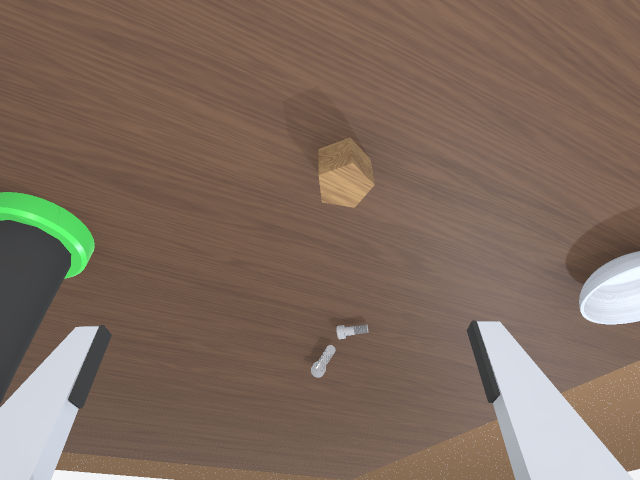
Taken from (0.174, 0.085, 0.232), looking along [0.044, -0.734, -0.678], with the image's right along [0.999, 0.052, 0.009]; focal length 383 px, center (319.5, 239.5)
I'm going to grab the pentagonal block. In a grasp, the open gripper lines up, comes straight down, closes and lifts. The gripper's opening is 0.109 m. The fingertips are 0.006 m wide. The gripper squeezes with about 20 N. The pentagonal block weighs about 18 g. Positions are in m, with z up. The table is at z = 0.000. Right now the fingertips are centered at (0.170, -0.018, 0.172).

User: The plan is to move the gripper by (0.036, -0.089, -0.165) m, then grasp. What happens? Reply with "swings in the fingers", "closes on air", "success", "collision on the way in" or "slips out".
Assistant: closes on air

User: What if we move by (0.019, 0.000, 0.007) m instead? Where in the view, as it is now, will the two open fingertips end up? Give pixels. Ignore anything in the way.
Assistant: (166, 351) and (538, 346)

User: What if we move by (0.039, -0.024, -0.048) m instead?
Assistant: (258, 260) and (506, 257)

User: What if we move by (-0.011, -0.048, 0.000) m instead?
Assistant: (123, 391) and (399, 387)

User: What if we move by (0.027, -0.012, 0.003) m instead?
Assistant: (203, 356) and (540, 352)

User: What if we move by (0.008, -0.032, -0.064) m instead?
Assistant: (197, 245) and (425, 242)

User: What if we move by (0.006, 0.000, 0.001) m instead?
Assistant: (128, 332) and (488, 327)

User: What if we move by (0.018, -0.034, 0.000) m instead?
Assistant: (191, 377) and (485, 373)
